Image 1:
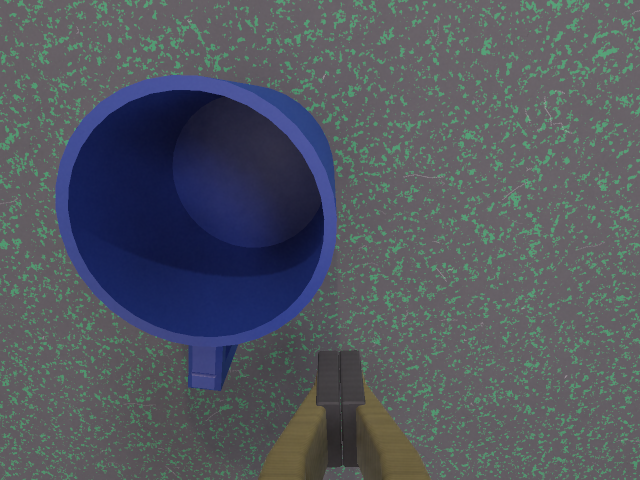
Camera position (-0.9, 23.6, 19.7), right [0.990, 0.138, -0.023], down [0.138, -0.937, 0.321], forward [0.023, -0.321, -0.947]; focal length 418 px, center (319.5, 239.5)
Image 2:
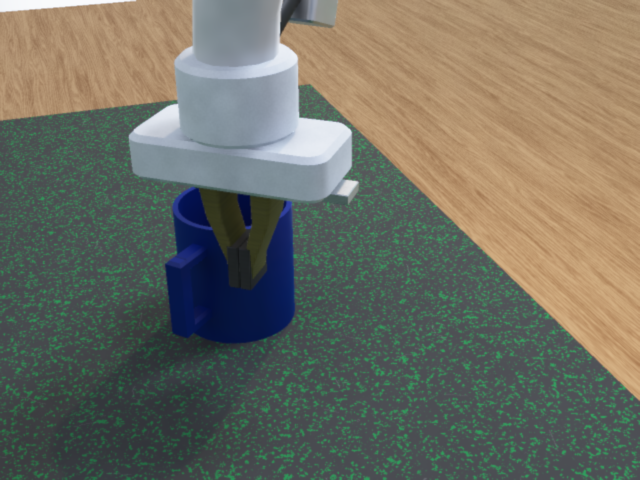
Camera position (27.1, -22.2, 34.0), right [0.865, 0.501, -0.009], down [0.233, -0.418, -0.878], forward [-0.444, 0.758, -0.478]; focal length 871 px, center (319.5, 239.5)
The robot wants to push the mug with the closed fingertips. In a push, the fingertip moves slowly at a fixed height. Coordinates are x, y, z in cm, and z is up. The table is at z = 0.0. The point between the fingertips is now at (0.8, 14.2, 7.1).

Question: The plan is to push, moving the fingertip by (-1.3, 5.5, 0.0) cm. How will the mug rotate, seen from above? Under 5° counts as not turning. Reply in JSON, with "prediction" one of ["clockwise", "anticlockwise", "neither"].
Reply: {"prediction": "anticlockwise"}

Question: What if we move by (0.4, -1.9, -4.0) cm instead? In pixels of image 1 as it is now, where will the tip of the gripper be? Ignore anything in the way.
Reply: (339, 358)

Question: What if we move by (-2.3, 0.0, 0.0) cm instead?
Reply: (275, 370)

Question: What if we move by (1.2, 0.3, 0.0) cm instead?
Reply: (374, 377)

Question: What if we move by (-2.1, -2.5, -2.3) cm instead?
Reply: (280, 387)

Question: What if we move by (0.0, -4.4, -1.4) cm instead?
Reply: (323, 443)

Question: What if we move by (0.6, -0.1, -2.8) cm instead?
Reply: (351, 341)
